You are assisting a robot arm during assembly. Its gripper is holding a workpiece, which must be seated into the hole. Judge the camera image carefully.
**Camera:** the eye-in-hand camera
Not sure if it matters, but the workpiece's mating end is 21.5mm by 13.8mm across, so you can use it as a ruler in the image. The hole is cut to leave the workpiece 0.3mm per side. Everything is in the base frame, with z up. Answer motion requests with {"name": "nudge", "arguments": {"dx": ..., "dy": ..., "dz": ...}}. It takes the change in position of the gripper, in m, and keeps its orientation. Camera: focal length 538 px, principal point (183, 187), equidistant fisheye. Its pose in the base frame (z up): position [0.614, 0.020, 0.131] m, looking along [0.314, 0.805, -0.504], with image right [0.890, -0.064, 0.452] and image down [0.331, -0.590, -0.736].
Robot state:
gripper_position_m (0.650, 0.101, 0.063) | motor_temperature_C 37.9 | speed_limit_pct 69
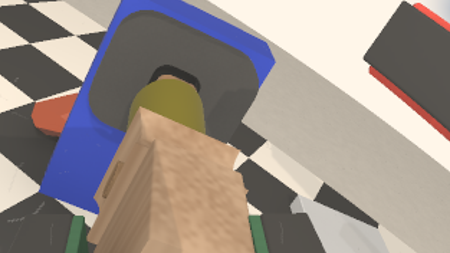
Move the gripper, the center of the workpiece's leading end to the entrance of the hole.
{"name": "nudge", "arguments": {"dx": 0.000, "dy": 0.004, "dz": 0.000}}
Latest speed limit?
69%
